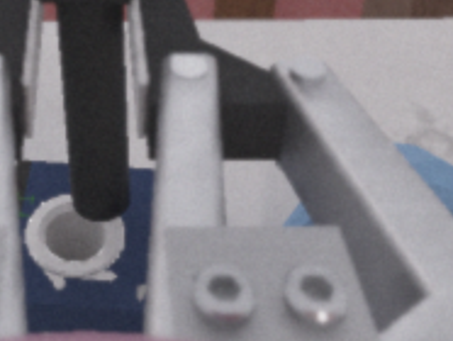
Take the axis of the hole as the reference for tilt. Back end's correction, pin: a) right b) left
a

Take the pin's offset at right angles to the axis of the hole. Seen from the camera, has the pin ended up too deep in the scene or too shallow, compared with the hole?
Too deep

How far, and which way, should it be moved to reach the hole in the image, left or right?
4.9 mm left
